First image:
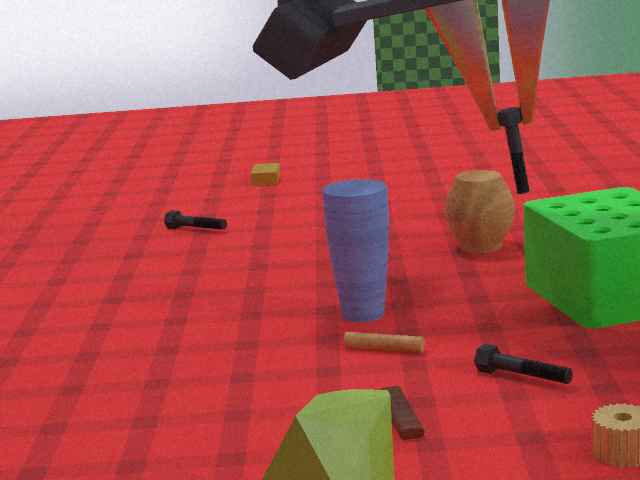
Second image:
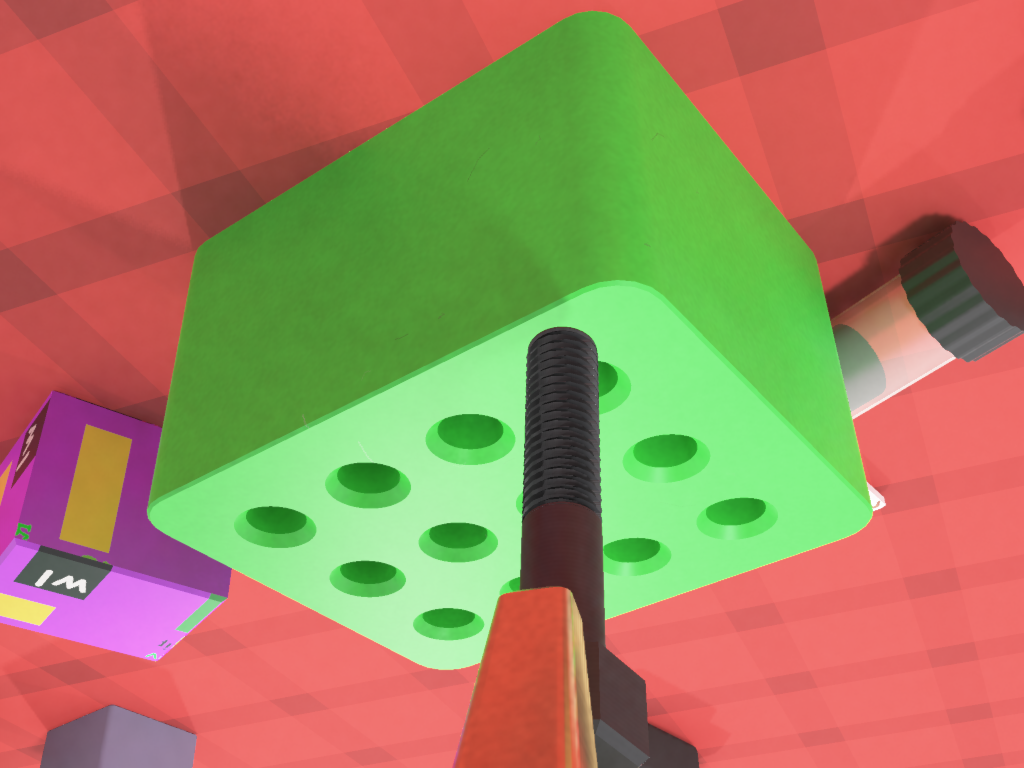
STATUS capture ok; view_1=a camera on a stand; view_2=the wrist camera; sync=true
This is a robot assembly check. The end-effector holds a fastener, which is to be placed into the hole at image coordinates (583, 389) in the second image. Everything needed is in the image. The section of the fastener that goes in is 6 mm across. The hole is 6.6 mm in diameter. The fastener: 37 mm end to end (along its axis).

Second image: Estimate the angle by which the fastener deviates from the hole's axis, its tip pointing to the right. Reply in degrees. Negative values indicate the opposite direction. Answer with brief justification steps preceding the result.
Tip at [562, 350]
20 mm back along its center line: [561, 543]
If it were straight, that would be at [573, 565]
The difference has a component of 10.2 px to the left
At about 13.92 px/mm, that's 10.2 / 13.92 = 0.7 mm
Its tail end leans asin(0.7 / 20) = 2° that way, so its tip points to the right
So: 2
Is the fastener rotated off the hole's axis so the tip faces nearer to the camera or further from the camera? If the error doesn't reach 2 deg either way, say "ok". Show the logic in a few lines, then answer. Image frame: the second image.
If it were straight, the fastener would be seen about 51° from end-on
It's seen about 43° from end-on
Its tail end leans 51 - 43 = 8° nearer to the camera, so its tip points further from the camera
So: further
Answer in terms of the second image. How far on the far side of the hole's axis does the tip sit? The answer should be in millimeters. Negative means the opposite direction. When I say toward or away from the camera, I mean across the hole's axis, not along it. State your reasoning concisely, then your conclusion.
The second image: tip at [562, 350], hole at [583, 389]
The first image: tip at [523, 191], hole at [556, 205]
Let g be the gap along the axis, d the offset away from the second image's camera, and s the offset to the right in the second image
s ≈ -1.7 mm
In the second image it looks -3.3 mm out along the axis: 0.8 g + 0.6 d + 0.01 s = -3.3
In the first image it looks -14.1 mm across the axis (right is positive): 0.99 d + 0.12 s = -14.1
Solving: g = 6.4 mm, d = -14.0 mm
So: -14.0
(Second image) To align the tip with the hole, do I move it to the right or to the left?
right
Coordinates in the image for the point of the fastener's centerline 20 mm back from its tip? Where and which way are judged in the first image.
[515, 148]
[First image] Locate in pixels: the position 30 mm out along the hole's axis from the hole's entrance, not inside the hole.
[555, 138]
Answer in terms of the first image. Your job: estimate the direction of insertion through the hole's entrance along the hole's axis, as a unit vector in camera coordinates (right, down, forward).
[0.07, 0.95, 0.30]
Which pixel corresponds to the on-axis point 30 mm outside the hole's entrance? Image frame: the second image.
[603, 688]
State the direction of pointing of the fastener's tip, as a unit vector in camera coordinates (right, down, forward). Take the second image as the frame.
[0.03, -0.70, 0.71]
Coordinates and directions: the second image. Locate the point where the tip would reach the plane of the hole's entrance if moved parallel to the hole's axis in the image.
[559, 292]
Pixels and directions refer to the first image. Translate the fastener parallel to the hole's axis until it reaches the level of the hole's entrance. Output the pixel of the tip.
[523, 206]
